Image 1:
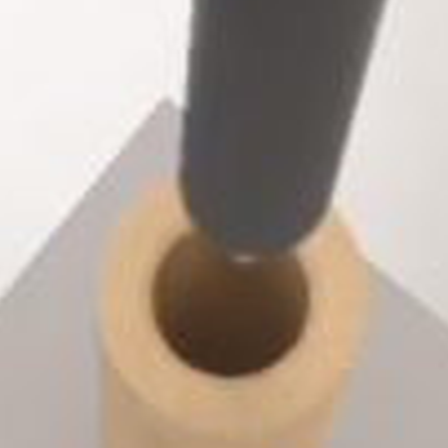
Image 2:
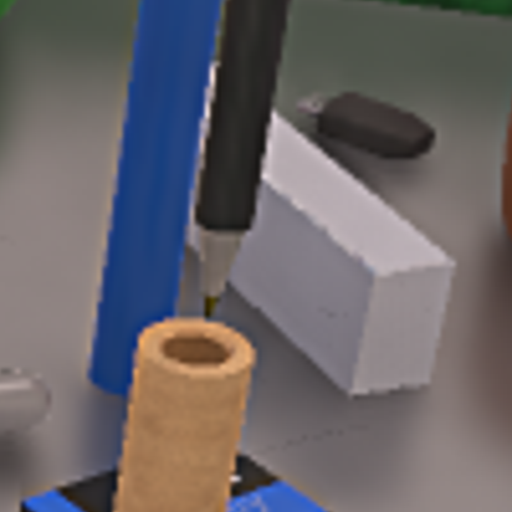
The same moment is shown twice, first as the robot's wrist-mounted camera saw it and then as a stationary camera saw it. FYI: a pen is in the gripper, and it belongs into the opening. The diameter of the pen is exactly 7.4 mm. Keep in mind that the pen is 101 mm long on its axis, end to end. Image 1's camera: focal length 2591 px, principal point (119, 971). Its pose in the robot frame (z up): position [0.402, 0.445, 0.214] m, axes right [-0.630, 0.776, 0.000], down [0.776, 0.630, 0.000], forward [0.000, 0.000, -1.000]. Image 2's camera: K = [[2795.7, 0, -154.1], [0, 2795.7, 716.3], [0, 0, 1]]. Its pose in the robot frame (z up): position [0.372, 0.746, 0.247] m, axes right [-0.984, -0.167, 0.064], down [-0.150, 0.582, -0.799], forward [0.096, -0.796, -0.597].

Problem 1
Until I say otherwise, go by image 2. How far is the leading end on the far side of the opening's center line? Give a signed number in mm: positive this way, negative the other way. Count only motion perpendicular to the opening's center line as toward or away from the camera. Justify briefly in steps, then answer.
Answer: Image 2: leading end at (208, 316), opening at (196, 347)
Image 1: leading end at (242, 257), opening at (231, 295)
Let g be the gap along the axis, d the offset away from image 2's camera, and s the offset to the right in image 2
s ≈ 0.9 mm
In image 2 it looks 4.1 mm out along the axis: 0.88 g + 0.48 d = 4.1
In image 1 it looks 0.3 mm across the axis (right is positive): -0.86 d + 0.5 s = 0.3
Solving: g = 4.6 mm, d = 0.2 mm
Final answer: +0.2
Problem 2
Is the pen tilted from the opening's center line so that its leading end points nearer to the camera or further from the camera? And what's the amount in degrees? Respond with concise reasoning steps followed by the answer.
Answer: If it were straight, the pen would be seen about 62° from end-on
It's seen about 62° from end-on
Its back end leans 62 - 62 = 0°
Final answer: 0°
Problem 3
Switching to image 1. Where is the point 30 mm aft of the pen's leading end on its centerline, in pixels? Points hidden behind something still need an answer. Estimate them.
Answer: (277, 56)
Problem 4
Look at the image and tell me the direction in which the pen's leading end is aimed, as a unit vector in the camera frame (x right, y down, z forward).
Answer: [0.00, 0.00, 1.00]
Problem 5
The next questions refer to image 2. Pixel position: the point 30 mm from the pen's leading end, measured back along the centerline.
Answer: (243, 96)
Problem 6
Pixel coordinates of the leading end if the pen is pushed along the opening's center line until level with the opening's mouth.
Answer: (203, 347)
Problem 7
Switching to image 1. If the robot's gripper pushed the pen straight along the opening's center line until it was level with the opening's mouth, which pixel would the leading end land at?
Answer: (238, 280)
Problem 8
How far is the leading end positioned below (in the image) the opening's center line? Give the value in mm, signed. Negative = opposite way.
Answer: -0.8
